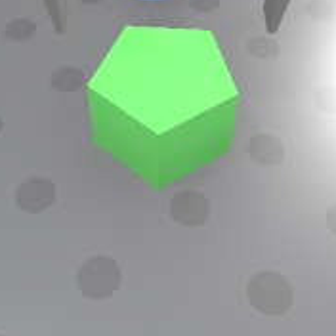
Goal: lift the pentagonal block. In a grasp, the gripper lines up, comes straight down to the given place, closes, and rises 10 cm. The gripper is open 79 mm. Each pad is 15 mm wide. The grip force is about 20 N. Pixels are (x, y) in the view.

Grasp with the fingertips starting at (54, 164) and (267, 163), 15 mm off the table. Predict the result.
It slips out as the fingers close.
